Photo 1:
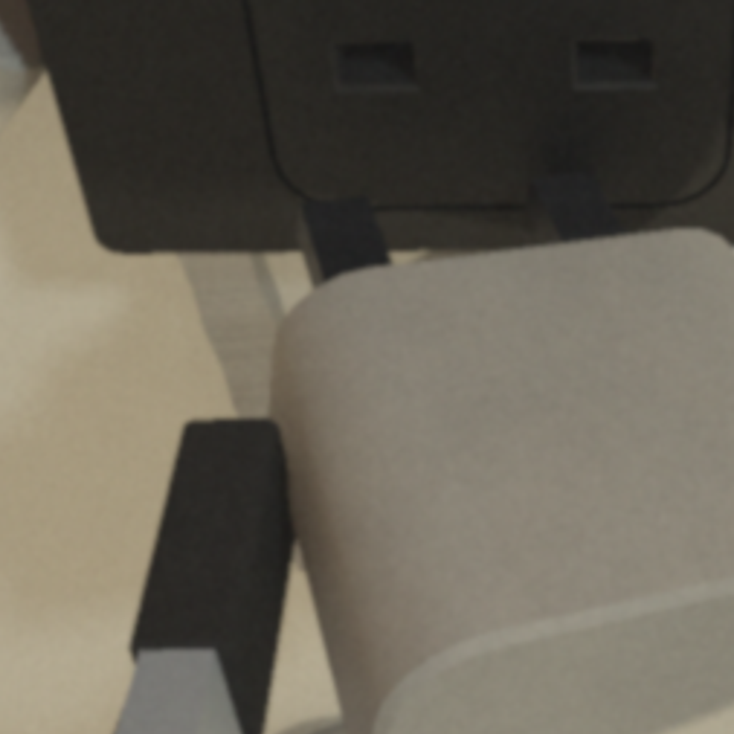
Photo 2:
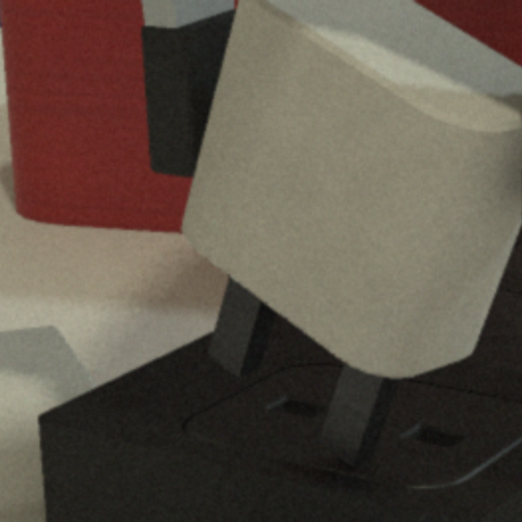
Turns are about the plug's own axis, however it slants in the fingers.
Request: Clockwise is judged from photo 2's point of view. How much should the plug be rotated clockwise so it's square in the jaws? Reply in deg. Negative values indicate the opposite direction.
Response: -10
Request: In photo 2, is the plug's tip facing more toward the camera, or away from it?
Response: away
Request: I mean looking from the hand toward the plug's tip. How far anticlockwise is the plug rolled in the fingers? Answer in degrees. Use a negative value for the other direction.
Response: -10
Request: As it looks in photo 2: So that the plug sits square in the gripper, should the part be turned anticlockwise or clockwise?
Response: anticlockwise
